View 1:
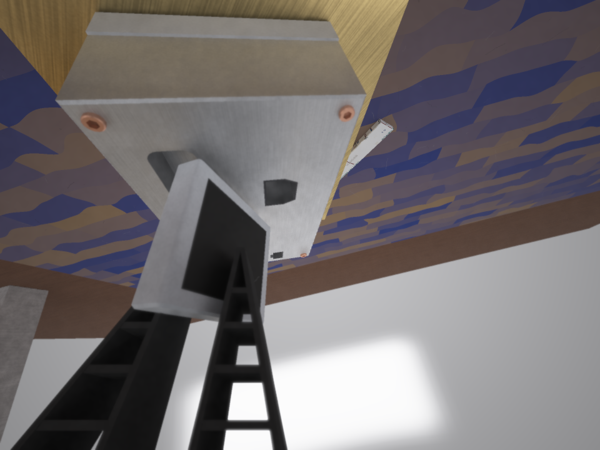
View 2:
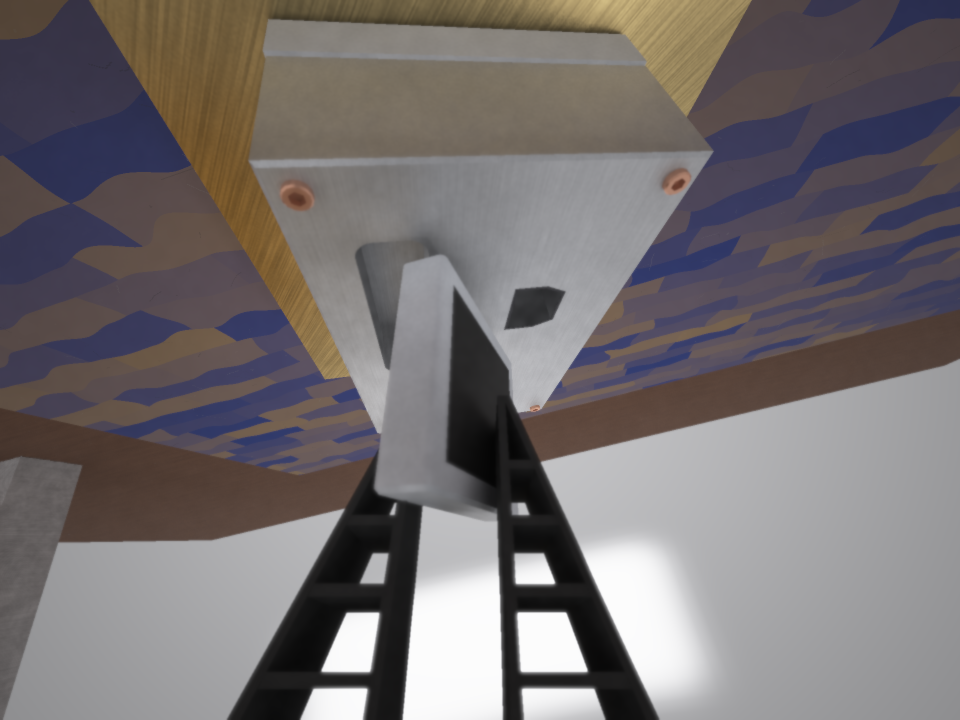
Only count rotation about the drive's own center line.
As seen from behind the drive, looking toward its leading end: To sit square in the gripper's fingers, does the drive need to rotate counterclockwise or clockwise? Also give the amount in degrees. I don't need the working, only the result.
clockwise, 20 deg

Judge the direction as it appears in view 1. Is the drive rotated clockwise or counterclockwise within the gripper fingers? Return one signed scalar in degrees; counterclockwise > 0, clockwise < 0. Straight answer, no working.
20

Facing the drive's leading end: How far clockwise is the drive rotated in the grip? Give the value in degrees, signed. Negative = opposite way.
20

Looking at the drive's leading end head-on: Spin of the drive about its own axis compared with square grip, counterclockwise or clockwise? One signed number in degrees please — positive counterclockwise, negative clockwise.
-20
